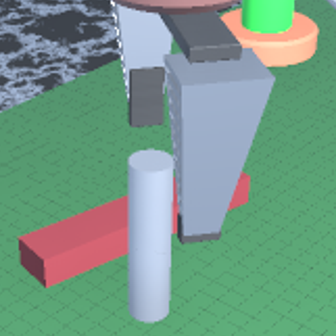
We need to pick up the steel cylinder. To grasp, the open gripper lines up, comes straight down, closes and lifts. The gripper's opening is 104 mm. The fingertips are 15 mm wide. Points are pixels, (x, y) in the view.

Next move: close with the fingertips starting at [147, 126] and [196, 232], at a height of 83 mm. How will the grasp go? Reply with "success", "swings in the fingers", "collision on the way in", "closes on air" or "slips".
success
